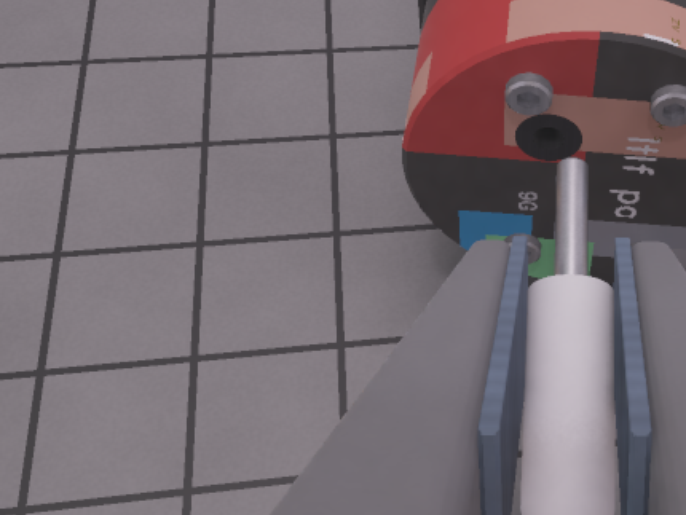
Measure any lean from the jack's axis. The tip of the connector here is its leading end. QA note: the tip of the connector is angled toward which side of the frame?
Left

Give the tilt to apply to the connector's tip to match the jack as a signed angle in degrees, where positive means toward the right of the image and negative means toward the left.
+1.6°

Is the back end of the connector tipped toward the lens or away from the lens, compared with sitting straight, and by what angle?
Away from the lens, 9.4°

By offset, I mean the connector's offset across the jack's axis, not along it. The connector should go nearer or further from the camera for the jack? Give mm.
Further, 4.6 mm.

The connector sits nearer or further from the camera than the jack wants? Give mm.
Nearer, 4.6 mm.

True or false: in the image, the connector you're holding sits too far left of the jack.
False

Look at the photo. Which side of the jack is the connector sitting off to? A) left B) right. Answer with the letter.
B

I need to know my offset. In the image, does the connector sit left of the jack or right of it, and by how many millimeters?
Right of it, 3.2 mm
